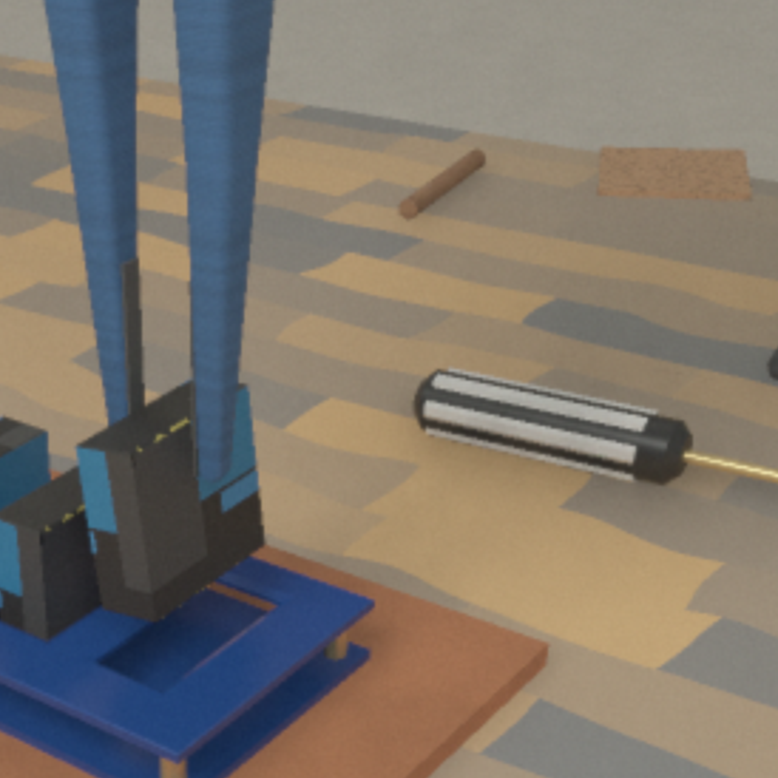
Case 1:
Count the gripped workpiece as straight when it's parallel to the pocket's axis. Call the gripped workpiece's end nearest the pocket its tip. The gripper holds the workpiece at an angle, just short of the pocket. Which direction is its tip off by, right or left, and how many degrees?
Right, 6 degrees
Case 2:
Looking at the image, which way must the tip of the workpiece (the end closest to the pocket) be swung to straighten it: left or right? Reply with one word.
left
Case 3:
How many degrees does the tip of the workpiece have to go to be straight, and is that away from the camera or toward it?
5°, away from the camera
